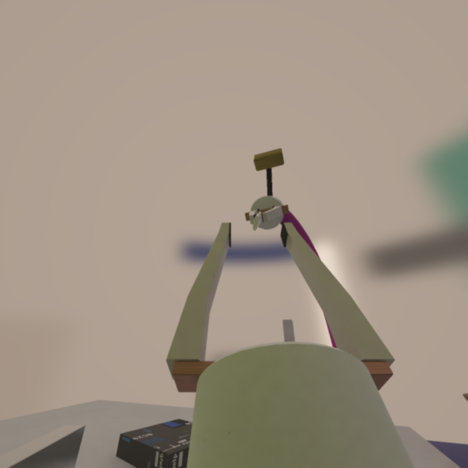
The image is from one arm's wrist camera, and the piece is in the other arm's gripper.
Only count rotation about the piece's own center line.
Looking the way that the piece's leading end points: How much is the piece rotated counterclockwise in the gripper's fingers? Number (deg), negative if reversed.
22.2

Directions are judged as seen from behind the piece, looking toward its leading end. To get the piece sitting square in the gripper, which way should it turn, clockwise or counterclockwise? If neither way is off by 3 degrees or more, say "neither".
clockwise
